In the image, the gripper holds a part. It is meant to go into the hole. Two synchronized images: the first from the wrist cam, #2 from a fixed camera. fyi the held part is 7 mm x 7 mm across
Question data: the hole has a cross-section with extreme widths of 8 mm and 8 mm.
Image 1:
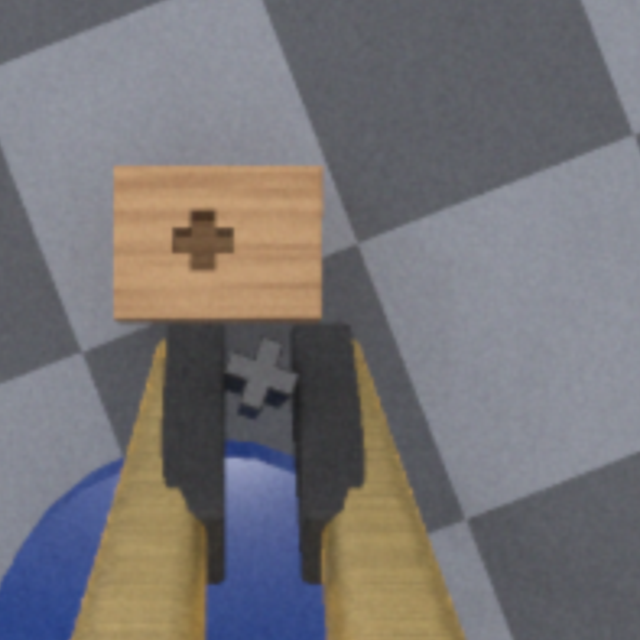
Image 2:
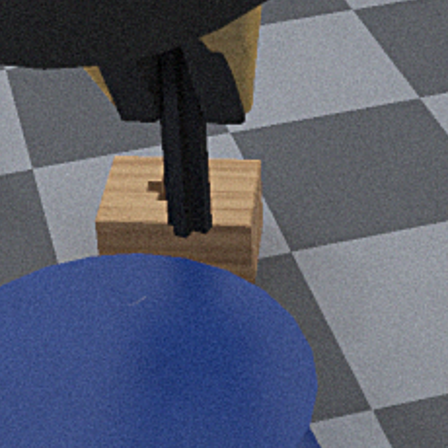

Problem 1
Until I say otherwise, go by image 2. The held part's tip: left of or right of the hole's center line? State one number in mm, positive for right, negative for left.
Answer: 3.1

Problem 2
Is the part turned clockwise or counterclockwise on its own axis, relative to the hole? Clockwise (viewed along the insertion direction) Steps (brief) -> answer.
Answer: Across its lower end, its midline runs from [171, 221] to [209, 231]
Matched to the hole, that would run from [169, 225] to [211, 227]
So it's rolled about 19° clockwise
=> Clockwise

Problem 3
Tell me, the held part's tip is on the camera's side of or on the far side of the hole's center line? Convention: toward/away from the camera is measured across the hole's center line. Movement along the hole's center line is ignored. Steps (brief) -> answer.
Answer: Lower end at [190, 226], hole at [169, 187]
Gap along the axis ≈ 6.2 mm
Pushed straight in, it lands at [192, 257]
Its miss has a component of 71.5 px towards the camera
Scale that way ≈ 3.52 px/mm
Offset = 71.5 / 3.52 = 20.3 mm
=> Camera's side

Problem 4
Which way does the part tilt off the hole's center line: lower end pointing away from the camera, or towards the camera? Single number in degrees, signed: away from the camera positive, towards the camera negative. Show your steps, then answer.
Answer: Lower end at [190, 226]
30 mm back along its center line: [178, 64]
If it were straight, that would be at [178, 68]
The difference has a component of 4.1 px away from the camera
At about 3.29 px/mm, that's 4.1 / 3.29 = 1.2 mm
Its rear end leans asin(1.2 / 30) = 2° that way, so its lower end points towards the camera
=> -2

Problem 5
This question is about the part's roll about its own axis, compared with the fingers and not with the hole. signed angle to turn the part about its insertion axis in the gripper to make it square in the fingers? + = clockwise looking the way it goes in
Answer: -19°

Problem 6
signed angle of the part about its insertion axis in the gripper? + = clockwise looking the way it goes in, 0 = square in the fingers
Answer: +19°
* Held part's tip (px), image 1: [255, 391]
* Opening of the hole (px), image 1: [202, 240]
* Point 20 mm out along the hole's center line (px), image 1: [199, 222]
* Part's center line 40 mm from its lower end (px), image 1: [261, 373]
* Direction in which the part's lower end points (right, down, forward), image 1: [0.00, 0.03, 1.00]
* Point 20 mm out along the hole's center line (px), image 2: [161, 91]
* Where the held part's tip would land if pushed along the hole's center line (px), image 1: [254, 391]
